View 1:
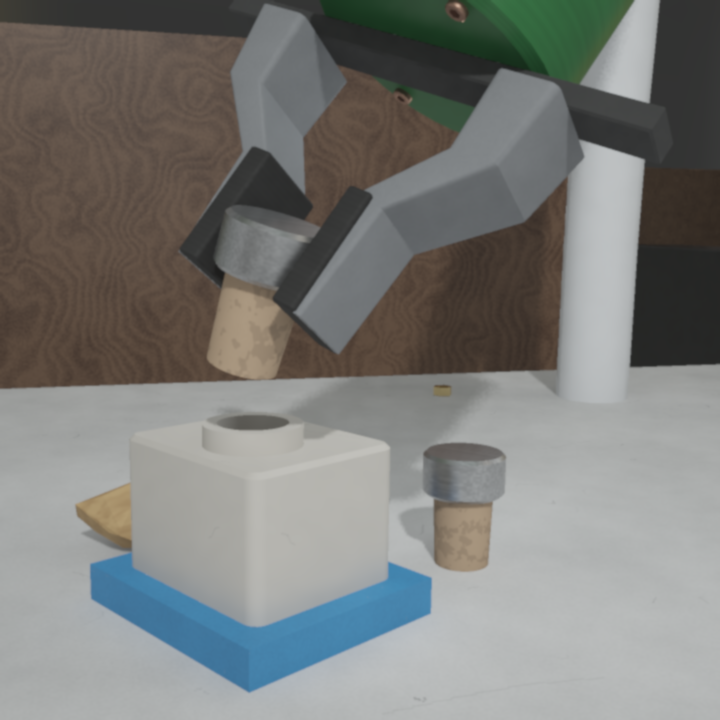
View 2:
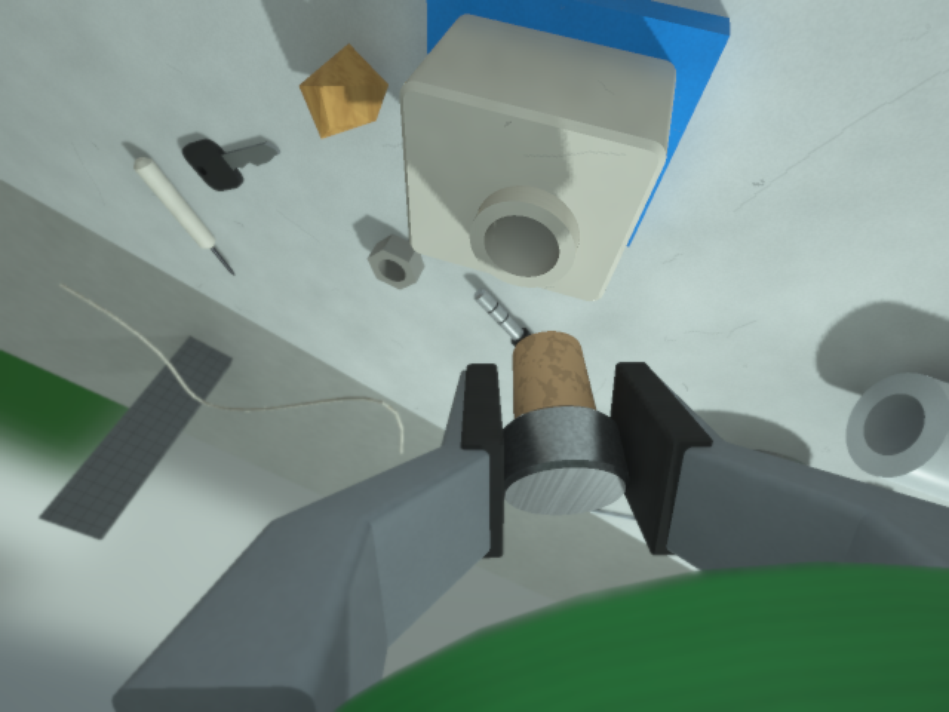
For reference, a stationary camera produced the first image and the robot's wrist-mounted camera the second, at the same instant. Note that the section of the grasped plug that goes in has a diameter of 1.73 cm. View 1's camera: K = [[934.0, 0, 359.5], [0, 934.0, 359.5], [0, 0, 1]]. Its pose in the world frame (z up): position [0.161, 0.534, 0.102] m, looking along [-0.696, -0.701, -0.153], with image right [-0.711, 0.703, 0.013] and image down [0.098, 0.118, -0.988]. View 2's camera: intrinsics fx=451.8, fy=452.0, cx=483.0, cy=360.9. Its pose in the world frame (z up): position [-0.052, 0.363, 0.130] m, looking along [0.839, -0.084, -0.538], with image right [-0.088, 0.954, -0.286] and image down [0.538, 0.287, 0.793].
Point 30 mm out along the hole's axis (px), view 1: [252, 301]
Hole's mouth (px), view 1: [253, 422]
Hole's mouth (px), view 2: [521, 248]
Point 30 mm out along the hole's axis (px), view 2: [484, 349]
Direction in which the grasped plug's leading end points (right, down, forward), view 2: [-0.01, -0.78, 0.62]
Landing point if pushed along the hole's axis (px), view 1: [242, 440]
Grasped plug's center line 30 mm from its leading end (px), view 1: [276, 237]
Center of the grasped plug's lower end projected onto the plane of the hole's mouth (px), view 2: [561, 300]

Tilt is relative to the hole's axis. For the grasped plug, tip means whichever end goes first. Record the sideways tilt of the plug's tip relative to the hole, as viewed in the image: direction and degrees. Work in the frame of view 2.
Left, 17°

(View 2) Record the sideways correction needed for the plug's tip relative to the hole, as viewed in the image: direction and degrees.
Right, 17°
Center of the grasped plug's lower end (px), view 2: [546, 354]

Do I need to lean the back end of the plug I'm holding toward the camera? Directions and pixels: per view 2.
No.

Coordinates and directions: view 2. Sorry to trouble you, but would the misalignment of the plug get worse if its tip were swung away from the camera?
Yes

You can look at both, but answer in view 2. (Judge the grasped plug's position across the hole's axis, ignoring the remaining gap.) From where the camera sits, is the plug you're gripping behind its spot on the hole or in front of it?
Behind

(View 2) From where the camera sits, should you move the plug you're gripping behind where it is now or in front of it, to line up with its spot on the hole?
In front
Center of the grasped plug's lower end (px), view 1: [241, 365]
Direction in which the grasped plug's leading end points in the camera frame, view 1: [-0.29, 0.92, 0.28]
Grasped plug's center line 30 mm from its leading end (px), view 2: [562, 475]

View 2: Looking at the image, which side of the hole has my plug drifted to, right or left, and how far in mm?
Right, 13.1 mm

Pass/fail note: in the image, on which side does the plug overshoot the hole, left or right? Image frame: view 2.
Right

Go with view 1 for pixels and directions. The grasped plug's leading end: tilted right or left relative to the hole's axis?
Left

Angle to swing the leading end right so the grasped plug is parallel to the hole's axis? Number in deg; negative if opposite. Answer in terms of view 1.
15

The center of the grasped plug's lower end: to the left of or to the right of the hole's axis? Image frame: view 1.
Left
